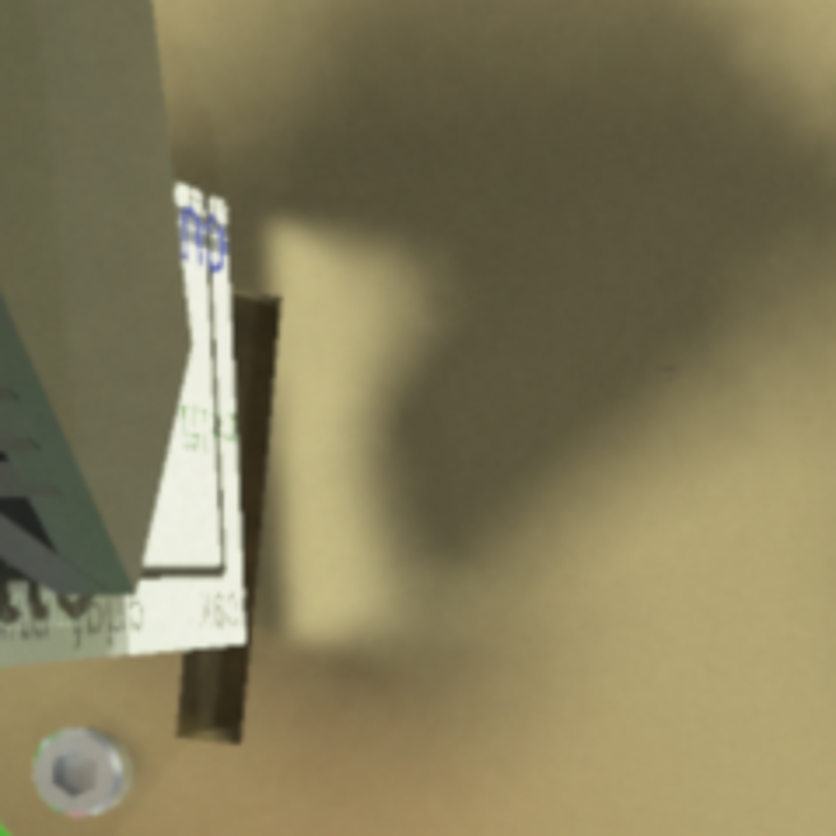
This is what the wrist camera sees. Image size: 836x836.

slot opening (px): (228, 519)
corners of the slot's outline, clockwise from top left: (215, 287), (282, 296), (241, 745), (175, 737)
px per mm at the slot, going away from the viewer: 17.9
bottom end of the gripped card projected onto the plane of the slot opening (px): (240, 428)
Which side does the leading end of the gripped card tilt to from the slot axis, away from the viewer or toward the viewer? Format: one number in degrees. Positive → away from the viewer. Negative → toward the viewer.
0
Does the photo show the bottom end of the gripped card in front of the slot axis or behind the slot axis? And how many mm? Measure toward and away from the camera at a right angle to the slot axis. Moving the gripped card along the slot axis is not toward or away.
in front, 0.4 mm
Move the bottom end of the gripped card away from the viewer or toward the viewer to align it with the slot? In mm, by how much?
away, 0.4 mm
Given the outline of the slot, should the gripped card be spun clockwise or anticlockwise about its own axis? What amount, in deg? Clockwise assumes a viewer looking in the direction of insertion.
clockwise, 8°
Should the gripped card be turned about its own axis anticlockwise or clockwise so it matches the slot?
clockwise
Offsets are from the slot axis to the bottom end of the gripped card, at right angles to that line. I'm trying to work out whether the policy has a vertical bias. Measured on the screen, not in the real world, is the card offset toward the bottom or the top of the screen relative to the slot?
Top
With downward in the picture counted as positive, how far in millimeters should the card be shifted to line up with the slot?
+5.2 mm
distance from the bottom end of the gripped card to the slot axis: 5.2 mm
